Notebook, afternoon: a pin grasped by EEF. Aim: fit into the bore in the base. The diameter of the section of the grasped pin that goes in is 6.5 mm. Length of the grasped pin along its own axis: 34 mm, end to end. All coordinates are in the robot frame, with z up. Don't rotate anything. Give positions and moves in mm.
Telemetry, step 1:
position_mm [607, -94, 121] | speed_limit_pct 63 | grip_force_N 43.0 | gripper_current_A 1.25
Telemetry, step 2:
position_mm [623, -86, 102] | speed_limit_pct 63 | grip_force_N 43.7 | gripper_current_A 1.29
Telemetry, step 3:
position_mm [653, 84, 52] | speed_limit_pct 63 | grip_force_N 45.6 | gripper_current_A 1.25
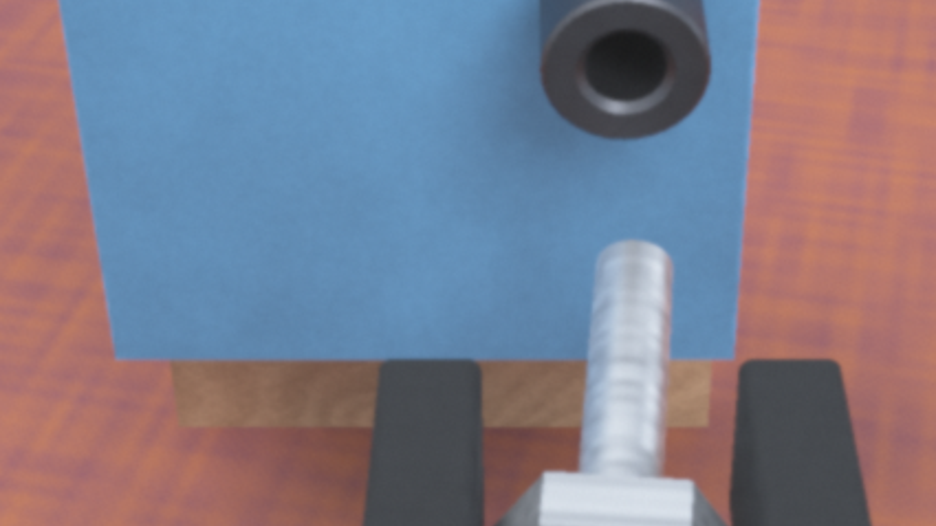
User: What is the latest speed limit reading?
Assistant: 63%

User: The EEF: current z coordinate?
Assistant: 52 mm

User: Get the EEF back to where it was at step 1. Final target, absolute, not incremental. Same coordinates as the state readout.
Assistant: [607, -94, 121]
